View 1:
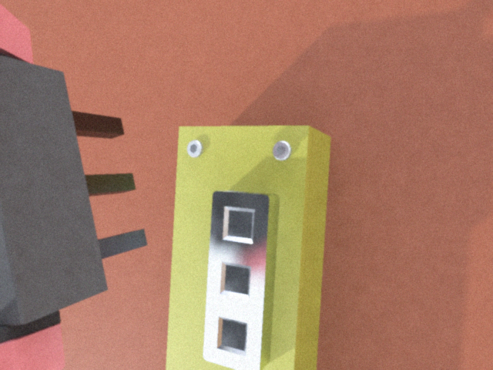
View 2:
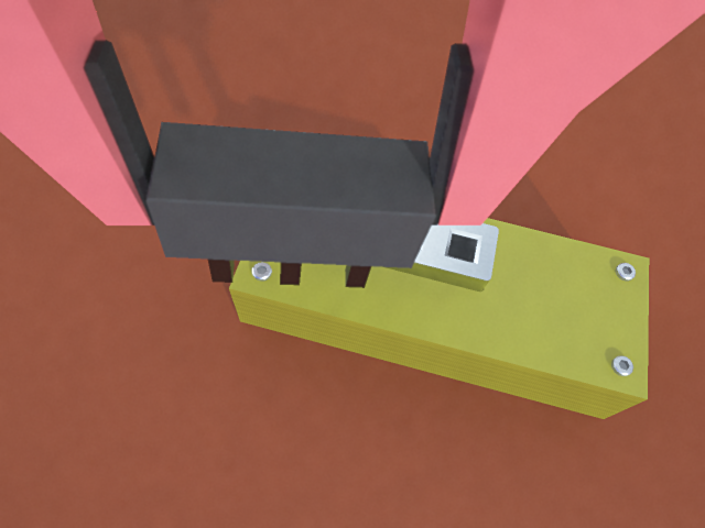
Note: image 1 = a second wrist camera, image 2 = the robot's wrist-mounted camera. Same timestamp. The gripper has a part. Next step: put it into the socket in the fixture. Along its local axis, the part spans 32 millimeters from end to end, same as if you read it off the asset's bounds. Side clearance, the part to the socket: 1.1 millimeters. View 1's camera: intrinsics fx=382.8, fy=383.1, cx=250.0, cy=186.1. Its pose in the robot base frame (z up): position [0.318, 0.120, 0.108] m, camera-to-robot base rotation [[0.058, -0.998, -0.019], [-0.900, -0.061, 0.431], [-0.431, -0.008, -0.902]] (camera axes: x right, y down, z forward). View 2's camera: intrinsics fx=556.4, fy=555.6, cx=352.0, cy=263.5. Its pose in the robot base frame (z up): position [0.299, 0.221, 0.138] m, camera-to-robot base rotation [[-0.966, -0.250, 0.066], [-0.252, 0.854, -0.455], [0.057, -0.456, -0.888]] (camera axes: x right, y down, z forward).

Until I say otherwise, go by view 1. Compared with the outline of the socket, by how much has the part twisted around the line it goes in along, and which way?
Anticlockwise, 16°.

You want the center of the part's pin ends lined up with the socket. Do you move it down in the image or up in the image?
Down

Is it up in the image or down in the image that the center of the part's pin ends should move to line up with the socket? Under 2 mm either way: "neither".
Down

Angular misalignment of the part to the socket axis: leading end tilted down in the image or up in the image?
Up

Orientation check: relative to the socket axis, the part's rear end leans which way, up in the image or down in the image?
Down

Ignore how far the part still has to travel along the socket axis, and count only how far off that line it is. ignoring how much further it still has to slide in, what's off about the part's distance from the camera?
it's too far

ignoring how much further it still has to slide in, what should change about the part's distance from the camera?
make it closer
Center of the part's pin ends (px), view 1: (127,183)
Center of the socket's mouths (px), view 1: (235,280)
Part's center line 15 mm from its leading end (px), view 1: (69,187)
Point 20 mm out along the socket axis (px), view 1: (179,306)
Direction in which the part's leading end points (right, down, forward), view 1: [0.40, -0.06, 0.92]
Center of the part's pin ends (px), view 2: (290,276)
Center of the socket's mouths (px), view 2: (409,232)
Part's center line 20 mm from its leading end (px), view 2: (293,216)
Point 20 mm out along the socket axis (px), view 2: (425,177)
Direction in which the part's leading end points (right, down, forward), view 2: [-0.13, 0.47, 0.87]
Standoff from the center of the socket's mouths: 1.02 cm
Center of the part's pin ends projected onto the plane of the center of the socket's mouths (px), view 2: (292,298)
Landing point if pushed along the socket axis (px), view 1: (158,183)

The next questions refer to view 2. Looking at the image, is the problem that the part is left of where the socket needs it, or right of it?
It's left of it.
